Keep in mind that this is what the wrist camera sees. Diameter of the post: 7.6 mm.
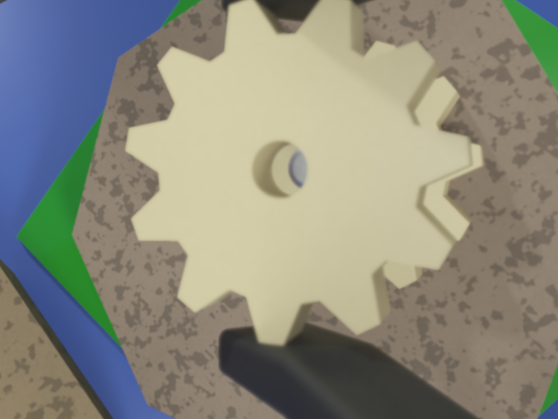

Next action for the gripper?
It's lined up and straight, so guide it straight on.

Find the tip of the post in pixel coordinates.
(308, 168)

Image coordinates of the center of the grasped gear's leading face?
(297, 169)

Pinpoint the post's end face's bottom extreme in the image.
(308, 184)

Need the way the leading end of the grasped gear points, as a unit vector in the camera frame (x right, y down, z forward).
[0.42, -0.02, 0.91]

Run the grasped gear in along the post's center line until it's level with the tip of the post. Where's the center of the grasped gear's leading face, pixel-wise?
(308, 169)
